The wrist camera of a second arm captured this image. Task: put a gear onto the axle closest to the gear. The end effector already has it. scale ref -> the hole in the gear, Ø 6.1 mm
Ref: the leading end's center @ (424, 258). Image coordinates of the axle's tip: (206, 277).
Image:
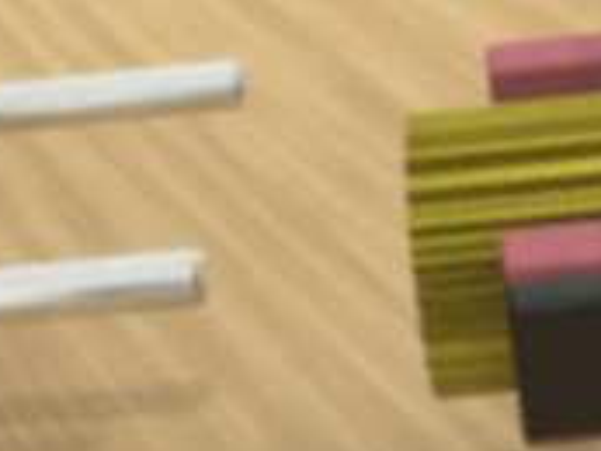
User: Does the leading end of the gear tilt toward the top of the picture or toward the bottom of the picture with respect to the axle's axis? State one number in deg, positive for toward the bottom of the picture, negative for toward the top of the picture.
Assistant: 0
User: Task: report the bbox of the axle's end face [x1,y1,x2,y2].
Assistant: [201, 256, 211, 298]
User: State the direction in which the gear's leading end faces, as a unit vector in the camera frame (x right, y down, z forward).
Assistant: [-0.99, 0.09, 0.06]
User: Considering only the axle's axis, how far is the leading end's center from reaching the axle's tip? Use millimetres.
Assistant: 21.6 mm
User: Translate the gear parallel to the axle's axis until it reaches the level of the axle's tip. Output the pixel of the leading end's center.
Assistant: (206, 278)
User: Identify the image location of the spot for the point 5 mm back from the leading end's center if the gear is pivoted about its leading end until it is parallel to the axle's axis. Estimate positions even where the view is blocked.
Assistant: (474, 253)
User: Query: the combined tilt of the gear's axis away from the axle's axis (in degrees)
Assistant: 0
